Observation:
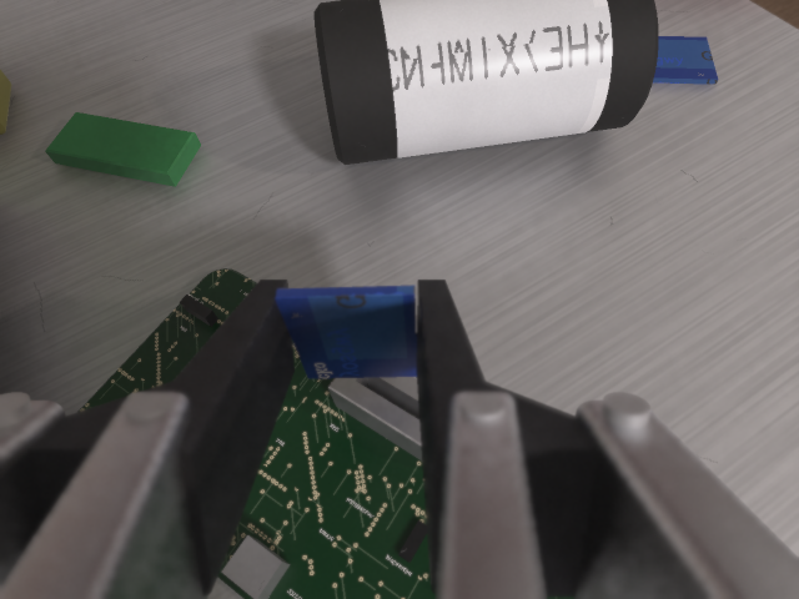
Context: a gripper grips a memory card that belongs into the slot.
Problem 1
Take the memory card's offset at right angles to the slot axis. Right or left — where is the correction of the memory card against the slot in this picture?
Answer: Right
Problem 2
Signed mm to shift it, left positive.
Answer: -8.0 mm
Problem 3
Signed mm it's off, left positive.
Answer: 8.0 mm
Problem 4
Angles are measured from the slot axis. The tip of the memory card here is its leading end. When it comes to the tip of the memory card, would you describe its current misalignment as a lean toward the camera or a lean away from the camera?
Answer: Toward
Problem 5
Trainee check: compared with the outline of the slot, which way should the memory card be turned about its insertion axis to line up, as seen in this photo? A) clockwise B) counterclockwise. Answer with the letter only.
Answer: A
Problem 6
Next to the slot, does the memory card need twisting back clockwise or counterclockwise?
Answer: clockwise
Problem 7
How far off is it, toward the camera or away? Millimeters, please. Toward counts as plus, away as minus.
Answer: -5.5 mm
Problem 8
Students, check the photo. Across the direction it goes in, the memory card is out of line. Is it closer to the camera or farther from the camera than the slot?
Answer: Farther
